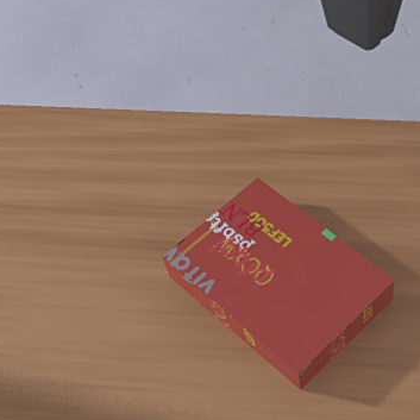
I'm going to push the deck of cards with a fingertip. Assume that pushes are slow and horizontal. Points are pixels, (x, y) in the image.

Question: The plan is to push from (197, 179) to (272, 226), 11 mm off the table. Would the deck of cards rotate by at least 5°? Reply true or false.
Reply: true
